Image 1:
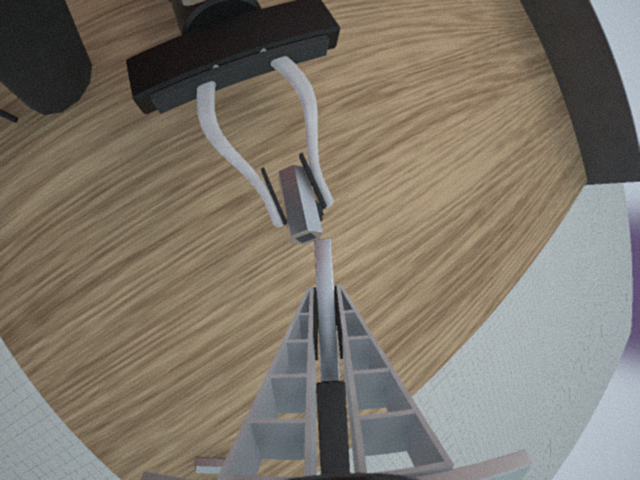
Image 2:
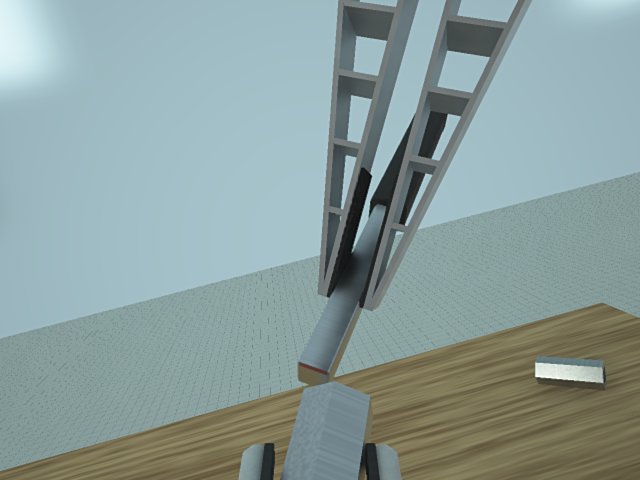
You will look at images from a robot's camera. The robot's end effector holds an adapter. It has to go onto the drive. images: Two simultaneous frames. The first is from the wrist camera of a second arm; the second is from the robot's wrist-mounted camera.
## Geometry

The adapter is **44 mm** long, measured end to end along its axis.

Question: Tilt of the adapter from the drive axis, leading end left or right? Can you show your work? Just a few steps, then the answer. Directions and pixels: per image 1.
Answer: Leading end at (306, 238)
30 mm back along its center line: (296, 193)
If it were straight, that would be at (304, 192)
The difference has a component of 8.1 px left
At about 1.65 px/mm, that's 8.1 / 1.65 = 4.9 mm
Its back end leans asin(4.9 / 30) = 9° that way, so its leading end points right
Answer: right
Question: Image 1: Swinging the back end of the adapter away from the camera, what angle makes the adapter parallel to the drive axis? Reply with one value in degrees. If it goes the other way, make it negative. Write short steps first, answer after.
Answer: Leading end at (306, 238)
30 mm back along its center line: (296, 193)
If it were straight, that would be at (304, 192)
The difference has a component of 0.2 px farther from the camera
At about 0.83 px/mm, that's 0.2 / 0.83 = 0.2 mm
Its back end leans asin(0.2 / 30) = 0° that way
Answer: 0
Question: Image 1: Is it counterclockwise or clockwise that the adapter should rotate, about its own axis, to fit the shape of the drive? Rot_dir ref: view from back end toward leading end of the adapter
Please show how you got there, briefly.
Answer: Across its leading end, its midline runs from (291, 243) to (321, 232)
Matched to the drive, that would run from (289, 241) to (322, 234)
So it's rolled about 20° clockwise
Answer: counterclockwise
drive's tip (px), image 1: (322, 241)
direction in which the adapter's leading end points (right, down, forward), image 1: [0.21, 0.90, -0.38]
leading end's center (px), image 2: (339, 401)
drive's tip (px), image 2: (312, 378)
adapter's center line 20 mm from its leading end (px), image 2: (324, 477)
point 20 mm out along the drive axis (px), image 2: (281, 444)
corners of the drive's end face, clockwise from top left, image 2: (298, 365), (326, 375), (325, 390), (298, 381)
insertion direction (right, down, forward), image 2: [0.37, -0.63, 0.69]
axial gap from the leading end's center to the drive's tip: 3.1 mm
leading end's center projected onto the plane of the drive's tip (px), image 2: (343, 391)
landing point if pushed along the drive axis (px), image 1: (306, 243)
